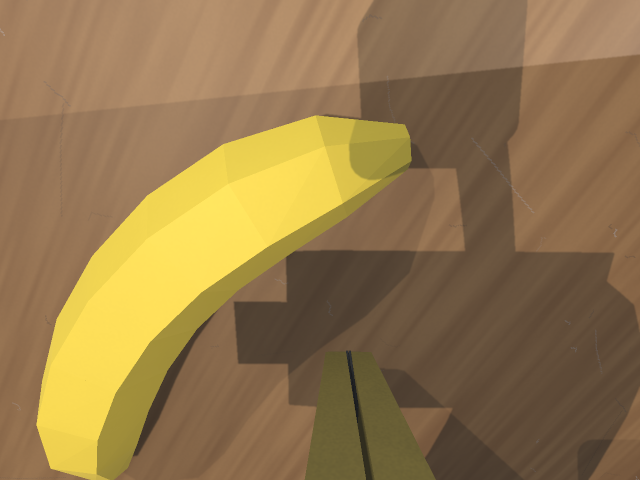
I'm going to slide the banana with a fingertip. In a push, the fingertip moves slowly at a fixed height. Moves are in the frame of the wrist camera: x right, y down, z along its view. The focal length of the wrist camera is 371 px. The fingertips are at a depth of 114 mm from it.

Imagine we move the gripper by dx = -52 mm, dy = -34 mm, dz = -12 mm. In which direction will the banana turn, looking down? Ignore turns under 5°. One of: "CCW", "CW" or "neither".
CCW

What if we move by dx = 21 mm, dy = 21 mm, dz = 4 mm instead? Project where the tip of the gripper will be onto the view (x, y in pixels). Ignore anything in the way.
(413, 421)

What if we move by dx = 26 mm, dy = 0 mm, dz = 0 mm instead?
(433, 358)
